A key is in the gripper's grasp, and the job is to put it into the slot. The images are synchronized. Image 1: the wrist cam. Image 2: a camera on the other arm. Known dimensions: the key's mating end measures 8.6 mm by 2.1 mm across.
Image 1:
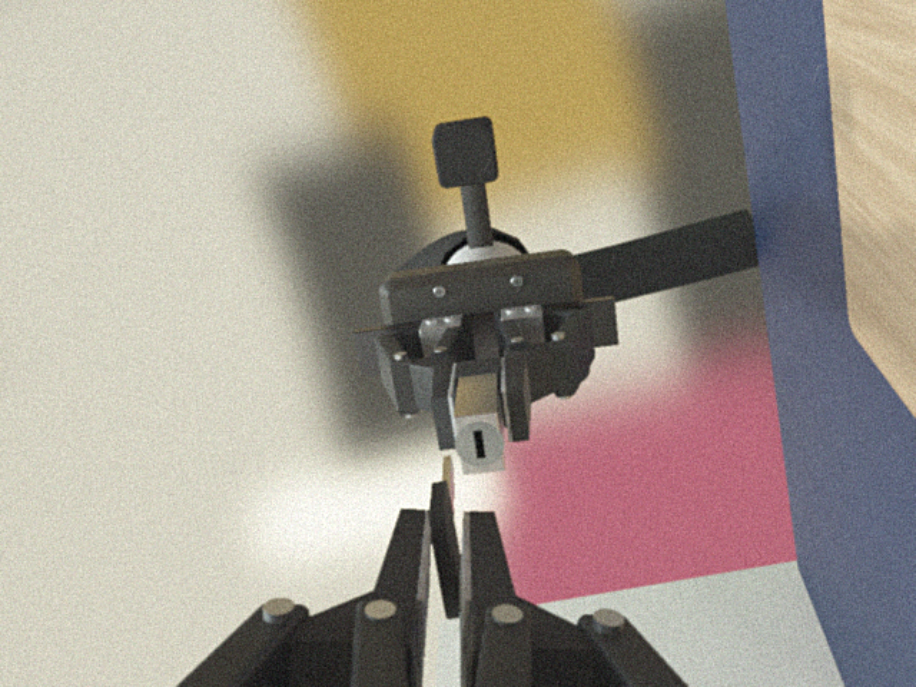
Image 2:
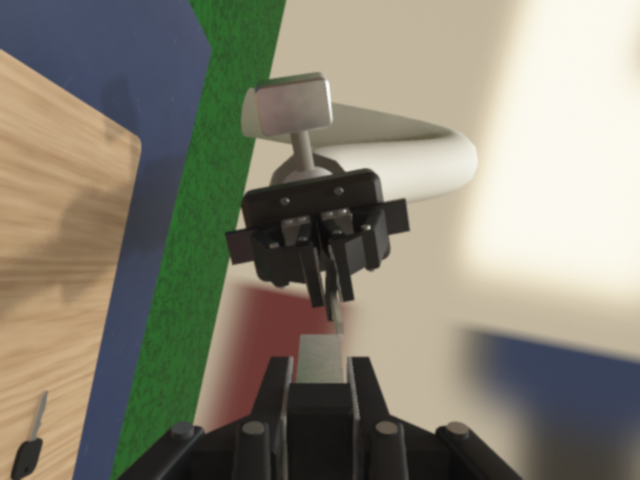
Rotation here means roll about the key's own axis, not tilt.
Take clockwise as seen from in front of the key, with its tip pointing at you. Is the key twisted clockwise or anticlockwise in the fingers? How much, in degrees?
Clockwise, 11°
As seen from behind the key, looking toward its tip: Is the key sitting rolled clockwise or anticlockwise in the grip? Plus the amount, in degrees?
Anticlockwise, 11°
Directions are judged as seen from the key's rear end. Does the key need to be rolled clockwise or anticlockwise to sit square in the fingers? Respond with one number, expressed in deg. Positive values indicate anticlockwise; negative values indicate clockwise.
-11
